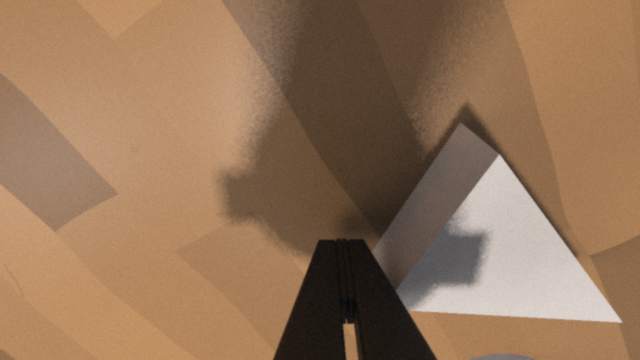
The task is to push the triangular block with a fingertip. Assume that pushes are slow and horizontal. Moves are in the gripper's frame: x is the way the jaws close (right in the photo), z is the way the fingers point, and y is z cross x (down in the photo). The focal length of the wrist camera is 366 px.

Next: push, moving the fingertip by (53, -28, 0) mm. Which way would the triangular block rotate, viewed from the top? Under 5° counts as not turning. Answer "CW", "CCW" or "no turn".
CW
